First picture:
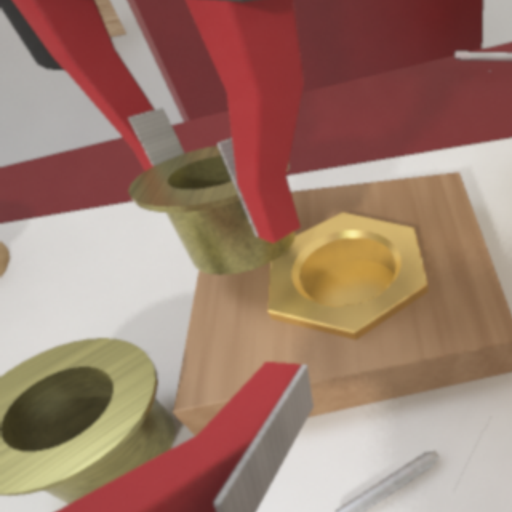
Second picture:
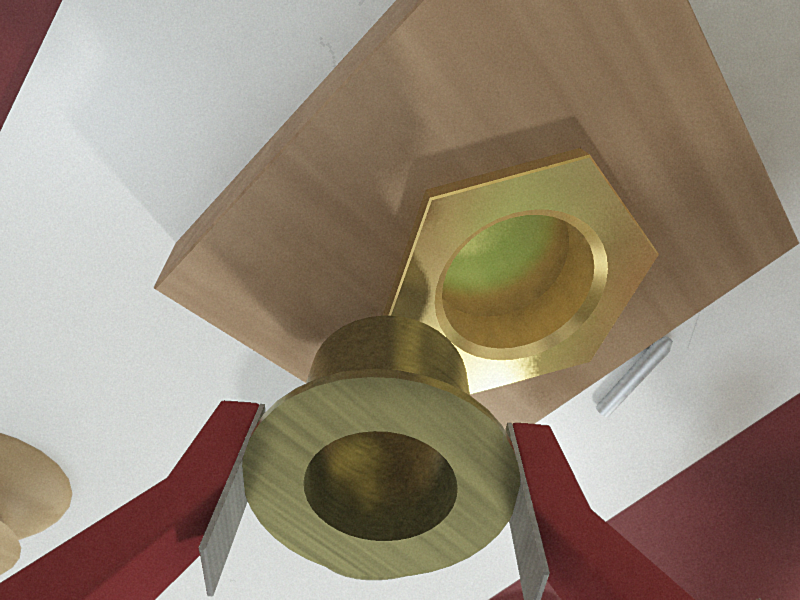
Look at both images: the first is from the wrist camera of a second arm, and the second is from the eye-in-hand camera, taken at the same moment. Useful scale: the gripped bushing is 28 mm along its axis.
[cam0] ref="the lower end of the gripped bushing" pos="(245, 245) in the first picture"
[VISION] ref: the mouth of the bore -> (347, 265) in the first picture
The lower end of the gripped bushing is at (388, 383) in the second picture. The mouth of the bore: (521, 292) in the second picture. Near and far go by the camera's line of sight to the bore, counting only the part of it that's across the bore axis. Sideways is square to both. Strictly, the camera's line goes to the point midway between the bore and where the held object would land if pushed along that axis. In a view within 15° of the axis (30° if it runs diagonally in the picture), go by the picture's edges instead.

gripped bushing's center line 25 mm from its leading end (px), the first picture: (216, 180)
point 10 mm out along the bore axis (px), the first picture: (342, 245)
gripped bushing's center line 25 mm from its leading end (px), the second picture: (381, 475)
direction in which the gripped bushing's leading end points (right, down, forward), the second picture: [0.03, -0.47, 0.88]
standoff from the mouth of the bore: 8.0 mm
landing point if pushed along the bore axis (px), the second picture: (384, 359)
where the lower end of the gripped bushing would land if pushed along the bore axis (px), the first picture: (252, 261)
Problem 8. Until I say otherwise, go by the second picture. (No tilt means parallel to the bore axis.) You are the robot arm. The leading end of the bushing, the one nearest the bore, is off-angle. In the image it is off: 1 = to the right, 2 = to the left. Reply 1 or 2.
1
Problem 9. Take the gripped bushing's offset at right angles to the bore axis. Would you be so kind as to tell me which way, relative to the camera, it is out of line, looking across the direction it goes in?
Away from the camera
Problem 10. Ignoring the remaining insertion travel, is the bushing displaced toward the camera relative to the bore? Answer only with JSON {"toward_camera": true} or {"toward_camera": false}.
{"toward_camera": false}
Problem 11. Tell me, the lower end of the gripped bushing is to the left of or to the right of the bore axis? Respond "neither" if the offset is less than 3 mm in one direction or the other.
left
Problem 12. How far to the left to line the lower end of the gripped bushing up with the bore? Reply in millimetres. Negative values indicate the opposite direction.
-33.3
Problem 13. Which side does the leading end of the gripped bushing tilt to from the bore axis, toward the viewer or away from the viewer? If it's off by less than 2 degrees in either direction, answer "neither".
away
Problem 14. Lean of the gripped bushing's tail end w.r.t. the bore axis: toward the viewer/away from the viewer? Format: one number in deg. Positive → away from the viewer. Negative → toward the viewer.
-9
